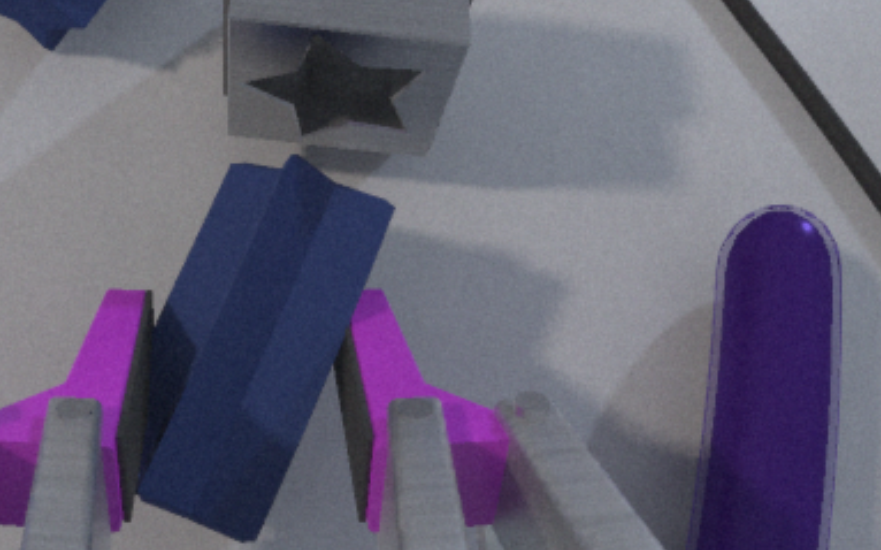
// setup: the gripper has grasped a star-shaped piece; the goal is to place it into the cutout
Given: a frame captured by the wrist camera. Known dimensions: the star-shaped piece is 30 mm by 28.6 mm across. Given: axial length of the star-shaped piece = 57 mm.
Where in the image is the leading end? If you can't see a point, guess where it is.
[320, 191]
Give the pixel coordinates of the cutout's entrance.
[337, 95]
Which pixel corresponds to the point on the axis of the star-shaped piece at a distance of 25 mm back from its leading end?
[261, 327]
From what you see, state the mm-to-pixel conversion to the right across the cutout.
5.9
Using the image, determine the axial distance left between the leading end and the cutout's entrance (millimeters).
15.7 mm
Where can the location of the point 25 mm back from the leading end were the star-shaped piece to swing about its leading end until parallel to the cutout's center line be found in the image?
[306, 333]
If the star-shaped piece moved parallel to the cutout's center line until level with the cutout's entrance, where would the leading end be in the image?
[326, 111]
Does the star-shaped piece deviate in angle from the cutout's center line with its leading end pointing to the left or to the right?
Right
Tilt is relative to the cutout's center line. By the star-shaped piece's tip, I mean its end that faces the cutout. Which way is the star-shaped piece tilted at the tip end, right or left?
Right
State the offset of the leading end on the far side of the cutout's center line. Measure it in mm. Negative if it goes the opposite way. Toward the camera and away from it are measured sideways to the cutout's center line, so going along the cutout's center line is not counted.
5.6
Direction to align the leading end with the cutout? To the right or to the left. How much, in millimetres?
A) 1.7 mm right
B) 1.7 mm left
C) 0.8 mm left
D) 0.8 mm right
A
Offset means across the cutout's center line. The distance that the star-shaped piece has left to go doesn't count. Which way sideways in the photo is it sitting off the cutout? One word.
left
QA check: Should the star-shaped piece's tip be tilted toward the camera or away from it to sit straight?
The tip should be tilted 7° away from the camera.
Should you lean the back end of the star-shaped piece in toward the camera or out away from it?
toward
